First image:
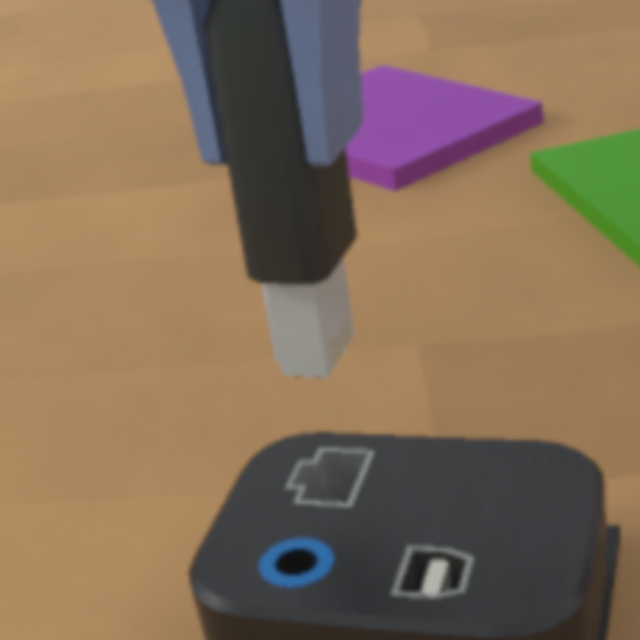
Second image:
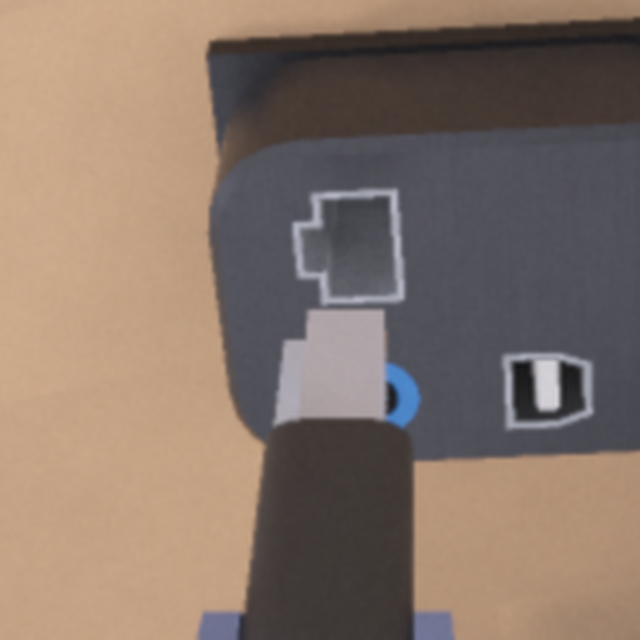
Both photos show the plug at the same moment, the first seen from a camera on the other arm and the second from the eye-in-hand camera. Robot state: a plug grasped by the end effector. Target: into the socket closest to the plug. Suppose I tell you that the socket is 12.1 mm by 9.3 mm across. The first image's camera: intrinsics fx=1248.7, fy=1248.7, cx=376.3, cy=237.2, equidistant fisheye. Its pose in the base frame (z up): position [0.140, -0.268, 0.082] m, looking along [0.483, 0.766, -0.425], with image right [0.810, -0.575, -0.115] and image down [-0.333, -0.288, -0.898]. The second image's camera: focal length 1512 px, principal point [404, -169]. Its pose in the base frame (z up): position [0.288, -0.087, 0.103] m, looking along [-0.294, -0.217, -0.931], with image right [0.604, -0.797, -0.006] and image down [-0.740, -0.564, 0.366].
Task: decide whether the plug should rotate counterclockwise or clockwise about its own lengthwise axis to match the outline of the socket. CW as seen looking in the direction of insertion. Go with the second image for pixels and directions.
Counterclockwise

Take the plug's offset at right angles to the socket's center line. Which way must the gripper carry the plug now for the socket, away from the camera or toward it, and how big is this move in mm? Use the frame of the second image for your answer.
Away from the camera, 2.1 mm.

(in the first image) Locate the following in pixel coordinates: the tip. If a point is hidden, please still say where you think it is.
[319, 355]

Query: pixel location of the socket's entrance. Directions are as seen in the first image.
[334, 476]

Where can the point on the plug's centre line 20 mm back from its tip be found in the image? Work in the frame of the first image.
[298, 223]

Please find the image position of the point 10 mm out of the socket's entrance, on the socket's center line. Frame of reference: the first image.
[325, 418]

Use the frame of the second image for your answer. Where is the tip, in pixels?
[347, 361]

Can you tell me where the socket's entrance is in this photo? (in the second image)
[358, 247]

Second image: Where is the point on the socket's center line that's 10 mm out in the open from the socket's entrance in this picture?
[355, 313]

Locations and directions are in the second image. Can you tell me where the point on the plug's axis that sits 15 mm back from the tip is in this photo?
[340, 492]

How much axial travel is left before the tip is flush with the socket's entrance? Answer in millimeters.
19.0 mm

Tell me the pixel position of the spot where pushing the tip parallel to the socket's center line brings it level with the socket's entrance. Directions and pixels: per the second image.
[355, 229]

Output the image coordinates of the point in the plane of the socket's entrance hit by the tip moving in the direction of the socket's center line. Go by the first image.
[337, 467]
